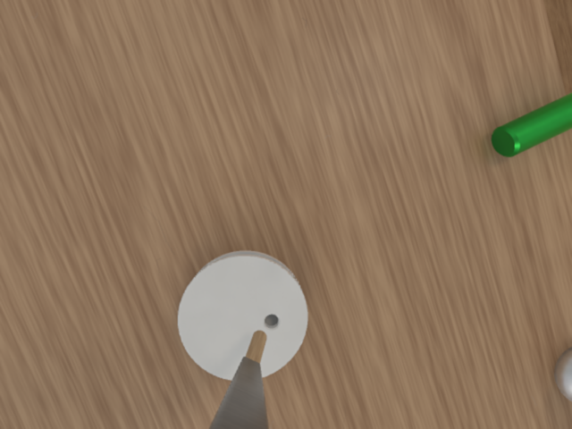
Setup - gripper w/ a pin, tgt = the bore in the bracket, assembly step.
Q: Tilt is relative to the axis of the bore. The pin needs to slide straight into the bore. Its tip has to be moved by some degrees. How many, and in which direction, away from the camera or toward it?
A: 5 degrees, away from the camera.

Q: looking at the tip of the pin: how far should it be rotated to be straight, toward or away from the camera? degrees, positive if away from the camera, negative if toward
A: +5°

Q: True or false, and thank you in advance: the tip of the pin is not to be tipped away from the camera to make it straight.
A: False

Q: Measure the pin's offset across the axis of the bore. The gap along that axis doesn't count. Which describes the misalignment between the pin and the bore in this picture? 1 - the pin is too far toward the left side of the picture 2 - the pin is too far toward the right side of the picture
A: 1

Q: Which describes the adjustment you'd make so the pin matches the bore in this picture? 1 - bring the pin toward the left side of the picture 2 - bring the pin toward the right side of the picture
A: 2

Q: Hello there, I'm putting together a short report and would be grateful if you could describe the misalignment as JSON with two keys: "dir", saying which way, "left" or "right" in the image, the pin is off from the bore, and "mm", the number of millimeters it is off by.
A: {"dir": "left", "mm": 6}

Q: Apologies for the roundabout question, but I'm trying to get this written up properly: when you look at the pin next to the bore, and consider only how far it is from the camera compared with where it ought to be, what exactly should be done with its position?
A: Move it closer to the camera

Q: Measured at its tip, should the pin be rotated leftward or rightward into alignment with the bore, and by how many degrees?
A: Leftward, 10°

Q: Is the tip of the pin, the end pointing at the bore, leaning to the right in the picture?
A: Yes
